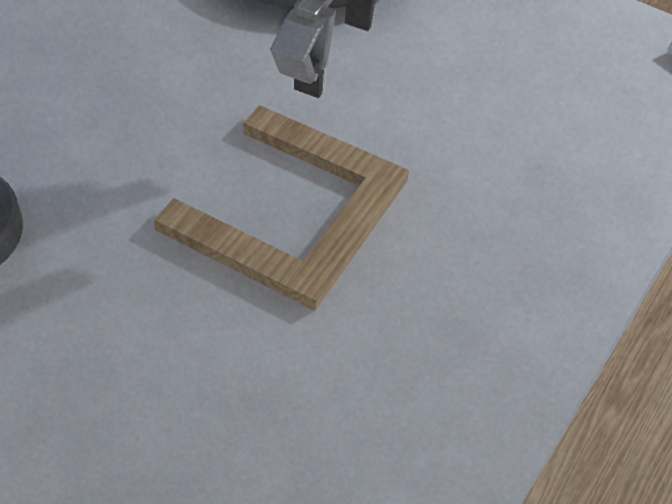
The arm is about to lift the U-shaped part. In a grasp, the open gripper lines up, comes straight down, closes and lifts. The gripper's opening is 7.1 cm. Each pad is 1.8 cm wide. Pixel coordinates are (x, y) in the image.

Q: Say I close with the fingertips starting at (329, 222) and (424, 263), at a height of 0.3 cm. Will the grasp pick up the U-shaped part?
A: Yes.
